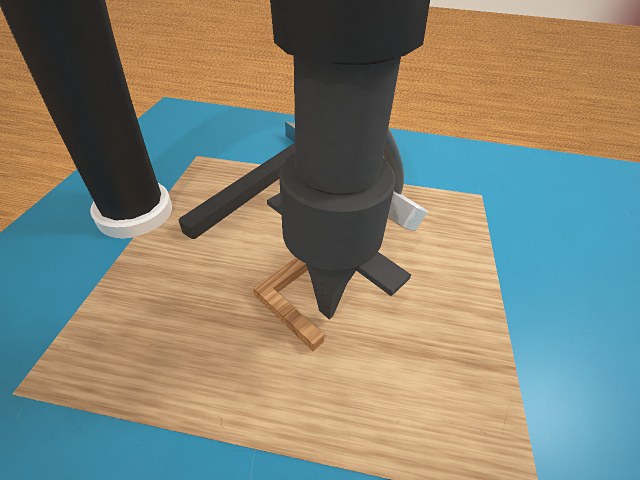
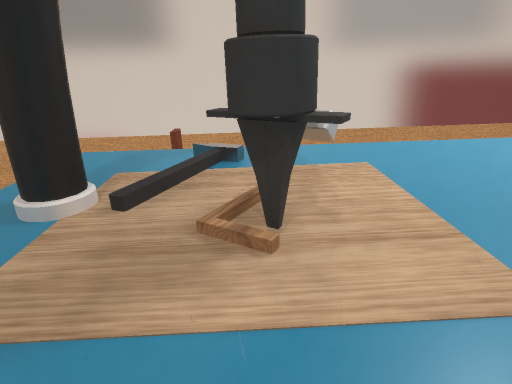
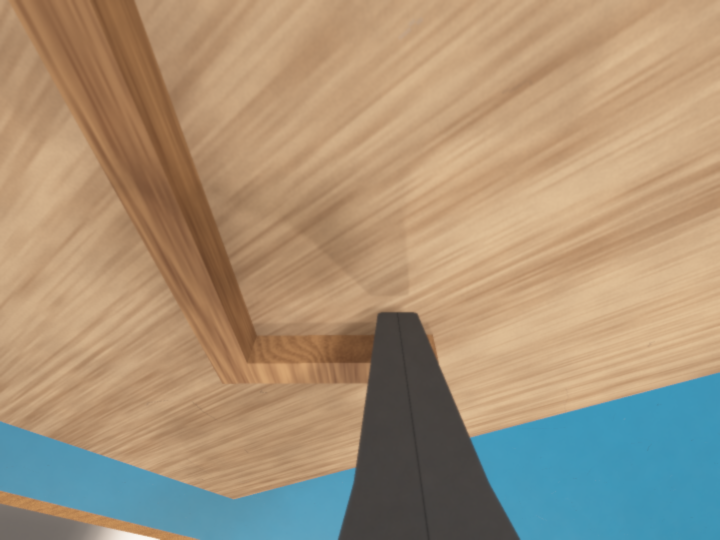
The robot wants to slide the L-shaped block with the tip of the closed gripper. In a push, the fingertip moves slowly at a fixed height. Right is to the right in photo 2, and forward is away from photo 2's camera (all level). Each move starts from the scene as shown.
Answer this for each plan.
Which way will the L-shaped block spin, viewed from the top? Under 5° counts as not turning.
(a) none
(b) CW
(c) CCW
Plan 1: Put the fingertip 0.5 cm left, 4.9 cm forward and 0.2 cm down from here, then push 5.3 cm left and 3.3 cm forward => c
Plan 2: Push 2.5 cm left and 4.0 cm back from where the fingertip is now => b
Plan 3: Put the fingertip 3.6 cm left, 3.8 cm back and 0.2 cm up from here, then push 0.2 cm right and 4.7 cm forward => a
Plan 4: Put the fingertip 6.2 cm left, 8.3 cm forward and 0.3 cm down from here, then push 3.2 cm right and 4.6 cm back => a
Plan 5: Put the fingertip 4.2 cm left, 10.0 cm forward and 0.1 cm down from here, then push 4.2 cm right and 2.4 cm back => b
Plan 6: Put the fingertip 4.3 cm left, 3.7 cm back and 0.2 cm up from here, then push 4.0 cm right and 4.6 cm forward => c
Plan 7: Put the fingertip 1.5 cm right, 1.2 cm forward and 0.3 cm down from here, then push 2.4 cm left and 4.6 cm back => b
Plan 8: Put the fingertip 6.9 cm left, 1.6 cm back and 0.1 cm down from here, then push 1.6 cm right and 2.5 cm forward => a
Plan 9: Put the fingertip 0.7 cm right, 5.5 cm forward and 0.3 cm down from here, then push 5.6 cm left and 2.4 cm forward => c
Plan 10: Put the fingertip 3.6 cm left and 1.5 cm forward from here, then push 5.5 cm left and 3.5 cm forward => b
